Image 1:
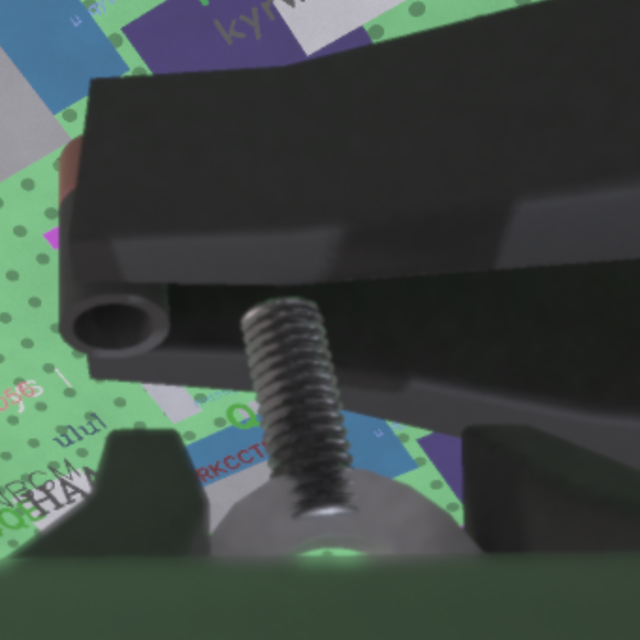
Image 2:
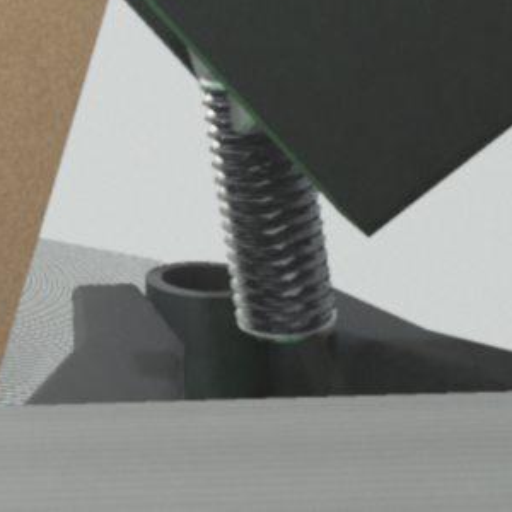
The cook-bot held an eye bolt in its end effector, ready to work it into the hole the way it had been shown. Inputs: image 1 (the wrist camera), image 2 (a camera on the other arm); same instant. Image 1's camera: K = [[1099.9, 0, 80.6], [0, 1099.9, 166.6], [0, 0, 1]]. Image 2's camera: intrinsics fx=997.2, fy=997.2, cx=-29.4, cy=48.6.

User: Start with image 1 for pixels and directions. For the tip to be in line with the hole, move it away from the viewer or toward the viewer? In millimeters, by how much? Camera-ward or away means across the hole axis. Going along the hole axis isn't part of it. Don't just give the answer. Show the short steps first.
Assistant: Image 1: tip at (280, 314), hole at (113, 327)
Image 2: tip at (286, 321), hole at (204, 278)
Let g be the gap along the axis, d the offset away from image 1's camera, and s the offset to the right in image 1
s ≈ 16.9 mm
In image 1 it looks -0.7 mm out along the axis: 0.82 g + 0.56 d - 0.05 s = -0.7
In image 2 it looks 6.4 mm across the axis (right is positive): -0.96 d + 0.27 s = 6.4
Solving: g = 1.5 mm, d = -1.9 mm
So: away, 1.9 mm
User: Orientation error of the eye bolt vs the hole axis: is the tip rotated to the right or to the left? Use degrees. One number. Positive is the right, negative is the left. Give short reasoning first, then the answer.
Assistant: Tip at (280, 314)
20 mm back along its center line: (321, 515)
If it were straight, that would be at (310, 503)
The difference has a component of 12.2 px to the right
At about 11.46 px/mm, that's 12.2 / 11.46 = 1.1 mm
Its rear end leans asin(1.1 / 20) = 3° that way, so its tip points to the left
So: -3
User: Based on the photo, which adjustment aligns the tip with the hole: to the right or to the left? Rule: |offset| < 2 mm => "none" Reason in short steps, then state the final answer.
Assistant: Tip at (280, 314), hole at (113, 327)
Gap along the axis ≈ 1.5 mm
Pushed straight in, it lands at (278, 302)
Its miss has a component of 166.1 px to the right
Scale that way ≈ 9.85 px/mm
Offset = 166.1 / 9.85 = 16.9 mm
So: left
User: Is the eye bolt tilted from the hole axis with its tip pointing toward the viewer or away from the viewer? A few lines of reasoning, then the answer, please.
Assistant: If it were straight, the eye bolt would be seen about 56° from end-on
It's seen about 65° from end-on
Its rear end leans 65 - 56 = 9° away from the viewer, so its tip points toward the viewer
So: toward
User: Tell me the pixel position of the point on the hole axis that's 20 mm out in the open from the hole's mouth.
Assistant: (120, 510)
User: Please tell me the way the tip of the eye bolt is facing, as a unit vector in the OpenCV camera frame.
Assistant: [-0.08, -0.82, 0.56]
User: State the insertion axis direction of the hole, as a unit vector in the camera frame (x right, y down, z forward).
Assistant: [-0.01, -0.73, 0.68]
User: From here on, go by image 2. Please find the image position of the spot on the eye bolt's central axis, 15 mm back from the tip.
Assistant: (259, 143)
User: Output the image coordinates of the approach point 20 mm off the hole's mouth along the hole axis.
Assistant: (202, 74)
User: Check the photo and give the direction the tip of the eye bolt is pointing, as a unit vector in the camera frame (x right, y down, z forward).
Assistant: [0.18, 0.97, 0.13]
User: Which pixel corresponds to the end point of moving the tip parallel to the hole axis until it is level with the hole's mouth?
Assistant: (286, 340)
